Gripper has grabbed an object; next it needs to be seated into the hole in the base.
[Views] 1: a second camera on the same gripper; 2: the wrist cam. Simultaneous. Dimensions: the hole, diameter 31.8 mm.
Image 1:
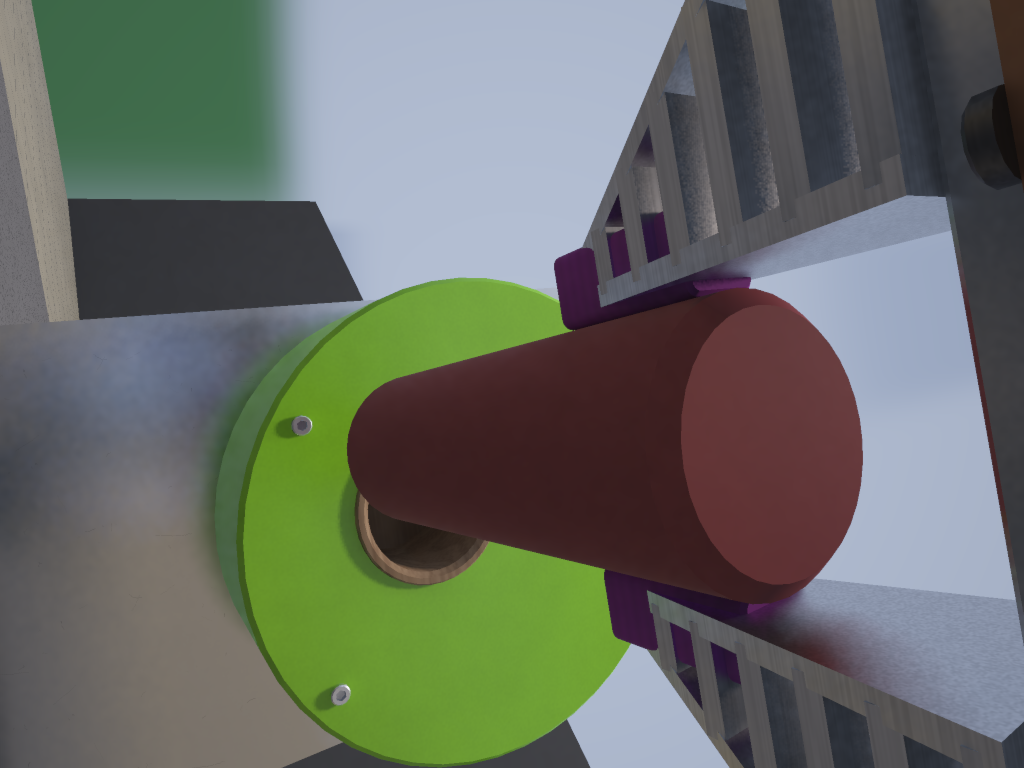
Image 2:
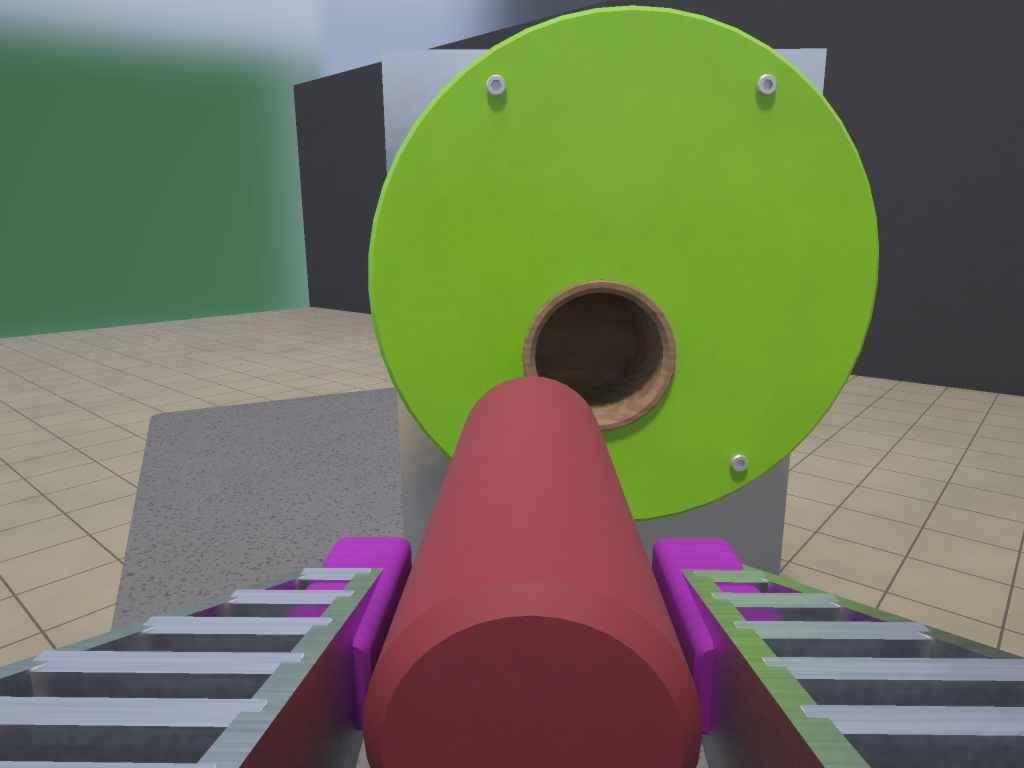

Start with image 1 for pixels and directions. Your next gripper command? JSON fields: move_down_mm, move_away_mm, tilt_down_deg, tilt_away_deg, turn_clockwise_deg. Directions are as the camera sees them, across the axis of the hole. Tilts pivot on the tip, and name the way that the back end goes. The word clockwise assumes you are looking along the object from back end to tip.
{"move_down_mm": 11.8, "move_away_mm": 18.3, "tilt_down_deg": 2, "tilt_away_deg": 0, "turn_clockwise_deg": 0}
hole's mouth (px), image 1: [432, 506]
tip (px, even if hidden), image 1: [414, 447]
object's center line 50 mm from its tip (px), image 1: [556, 445]
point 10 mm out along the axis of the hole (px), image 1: [449, 511]
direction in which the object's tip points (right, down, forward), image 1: [-0.52, 0.10, 0.85]
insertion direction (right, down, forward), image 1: [-0.51, 0.06, 0.86]
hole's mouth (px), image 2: [599, 357]
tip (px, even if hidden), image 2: [531, 441]
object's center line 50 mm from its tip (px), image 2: [531, 551]
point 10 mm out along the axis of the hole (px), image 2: [605, 366]
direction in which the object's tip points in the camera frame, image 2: [0.02, -0.20, 0.98]
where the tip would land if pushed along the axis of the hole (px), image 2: [527, 408]
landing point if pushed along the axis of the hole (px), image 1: [373, 443]
